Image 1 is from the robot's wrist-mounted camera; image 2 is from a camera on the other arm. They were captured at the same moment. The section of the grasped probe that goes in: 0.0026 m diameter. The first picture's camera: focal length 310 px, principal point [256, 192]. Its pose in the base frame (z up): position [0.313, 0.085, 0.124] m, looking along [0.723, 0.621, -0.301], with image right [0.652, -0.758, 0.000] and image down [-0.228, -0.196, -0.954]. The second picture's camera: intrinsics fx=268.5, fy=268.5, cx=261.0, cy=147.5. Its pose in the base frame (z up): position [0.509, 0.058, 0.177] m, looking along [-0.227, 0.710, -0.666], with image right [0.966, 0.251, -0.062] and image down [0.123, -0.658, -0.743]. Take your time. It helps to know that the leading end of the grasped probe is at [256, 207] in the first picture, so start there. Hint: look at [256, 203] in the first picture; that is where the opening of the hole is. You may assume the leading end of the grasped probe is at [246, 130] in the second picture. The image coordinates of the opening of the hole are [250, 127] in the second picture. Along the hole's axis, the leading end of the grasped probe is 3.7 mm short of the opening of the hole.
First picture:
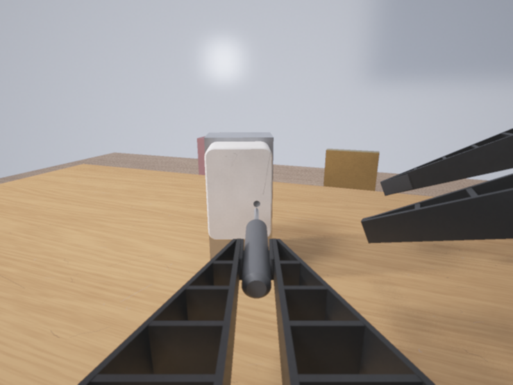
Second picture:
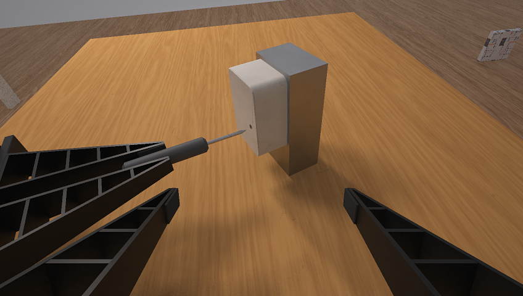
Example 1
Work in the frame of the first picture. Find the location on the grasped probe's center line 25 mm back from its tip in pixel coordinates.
[256, 223]

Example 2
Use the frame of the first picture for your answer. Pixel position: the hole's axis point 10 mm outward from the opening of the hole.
[257, 209]

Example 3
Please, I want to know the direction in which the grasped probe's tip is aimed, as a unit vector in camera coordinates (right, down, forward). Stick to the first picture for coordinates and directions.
[0.00, -0.30, 0.96]

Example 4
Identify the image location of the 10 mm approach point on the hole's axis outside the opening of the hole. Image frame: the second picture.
[238, 131]

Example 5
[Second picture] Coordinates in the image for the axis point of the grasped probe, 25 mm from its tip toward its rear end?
[214, 141]

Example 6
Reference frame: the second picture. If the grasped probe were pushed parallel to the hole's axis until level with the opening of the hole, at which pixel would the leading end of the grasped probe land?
[250, 128]

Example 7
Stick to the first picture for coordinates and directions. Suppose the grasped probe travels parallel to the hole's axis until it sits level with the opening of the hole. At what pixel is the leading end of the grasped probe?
[256, 205]

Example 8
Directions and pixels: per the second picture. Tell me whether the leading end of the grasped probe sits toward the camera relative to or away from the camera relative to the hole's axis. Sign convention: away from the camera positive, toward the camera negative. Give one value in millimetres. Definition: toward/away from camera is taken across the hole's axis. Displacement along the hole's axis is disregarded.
+1.1

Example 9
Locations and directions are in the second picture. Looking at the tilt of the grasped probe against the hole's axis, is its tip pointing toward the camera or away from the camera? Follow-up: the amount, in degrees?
2° toward

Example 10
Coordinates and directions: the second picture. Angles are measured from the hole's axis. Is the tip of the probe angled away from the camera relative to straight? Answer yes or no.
no

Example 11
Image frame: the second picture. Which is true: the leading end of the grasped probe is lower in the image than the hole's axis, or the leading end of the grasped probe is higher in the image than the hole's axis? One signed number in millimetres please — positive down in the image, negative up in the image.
+0.8

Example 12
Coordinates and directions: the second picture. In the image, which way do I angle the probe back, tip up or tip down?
Tip up

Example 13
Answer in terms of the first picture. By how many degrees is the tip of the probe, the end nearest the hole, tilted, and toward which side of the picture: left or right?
2° to the right

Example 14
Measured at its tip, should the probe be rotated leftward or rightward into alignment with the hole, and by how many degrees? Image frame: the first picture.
Leftward, 2°
